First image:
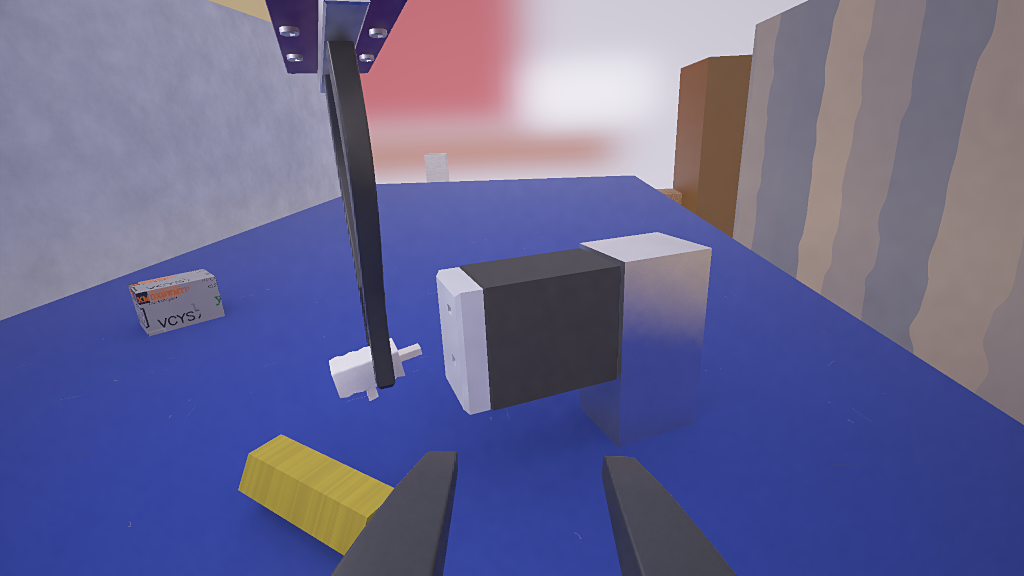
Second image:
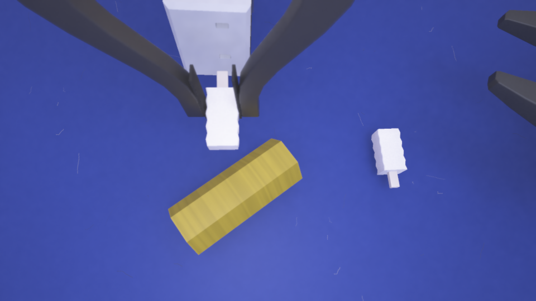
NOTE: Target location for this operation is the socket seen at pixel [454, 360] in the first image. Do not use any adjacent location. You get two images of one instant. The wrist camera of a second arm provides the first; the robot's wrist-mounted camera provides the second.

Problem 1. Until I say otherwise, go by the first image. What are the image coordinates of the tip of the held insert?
[420, 348]

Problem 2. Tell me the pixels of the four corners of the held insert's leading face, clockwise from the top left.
[417, 343], [420, 347], [422, 354], [419, 349]

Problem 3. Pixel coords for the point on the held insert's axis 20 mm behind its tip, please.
[366, 367]

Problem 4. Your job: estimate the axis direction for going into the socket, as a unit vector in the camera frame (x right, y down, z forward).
[0.93, -0.16, 0.34]

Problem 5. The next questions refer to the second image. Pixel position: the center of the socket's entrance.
[225, 56]

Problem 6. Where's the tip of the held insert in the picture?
[222, 72]

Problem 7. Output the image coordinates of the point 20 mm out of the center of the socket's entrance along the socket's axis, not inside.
[223, 97]

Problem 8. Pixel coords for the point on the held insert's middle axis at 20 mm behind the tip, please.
[222, 119]

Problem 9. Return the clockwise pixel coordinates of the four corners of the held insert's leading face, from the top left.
[216, 71], [227, 71], [228, 73], [217, 73]

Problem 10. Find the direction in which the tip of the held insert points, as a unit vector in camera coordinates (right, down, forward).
[-0.03, -0.99, 0.15]

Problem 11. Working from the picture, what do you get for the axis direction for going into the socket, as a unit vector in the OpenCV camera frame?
[0.00, -0.95, 0.30]

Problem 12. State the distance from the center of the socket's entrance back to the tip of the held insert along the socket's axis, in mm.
12

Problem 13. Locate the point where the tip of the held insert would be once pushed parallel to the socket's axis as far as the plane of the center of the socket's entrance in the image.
[223, 46]

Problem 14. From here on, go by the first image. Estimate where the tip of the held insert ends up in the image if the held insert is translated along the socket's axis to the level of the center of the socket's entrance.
[452, 342]

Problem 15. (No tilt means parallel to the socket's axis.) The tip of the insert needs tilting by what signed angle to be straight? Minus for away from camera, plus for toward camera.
-2°

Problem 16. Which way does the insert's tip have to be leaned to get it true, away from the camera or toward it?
Away

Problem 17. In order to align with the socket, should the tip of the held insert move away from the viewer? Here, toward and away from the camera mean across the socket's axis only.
yes

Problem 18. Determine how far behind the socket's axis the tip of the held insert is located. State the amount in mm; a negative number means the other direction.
-3

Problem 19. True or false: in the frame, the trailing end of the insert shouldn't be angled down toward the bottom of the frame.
True

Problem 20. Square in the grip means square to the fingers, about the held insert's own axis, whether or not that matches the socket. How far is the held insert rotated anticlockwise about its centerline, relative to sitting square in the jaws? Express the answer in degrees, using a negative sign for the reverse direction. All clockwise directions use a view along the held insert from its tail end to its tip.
-4

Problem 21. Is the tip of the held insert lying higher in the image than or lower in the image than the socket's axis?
higher

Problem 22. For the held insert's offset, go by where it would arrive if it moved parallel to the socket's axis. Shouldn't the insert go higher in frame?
No

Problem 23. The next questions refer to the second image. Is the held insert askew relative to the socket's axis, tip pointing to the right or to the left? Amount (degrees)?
3° left

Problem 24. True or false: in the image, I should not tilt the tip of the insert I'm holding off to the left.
True
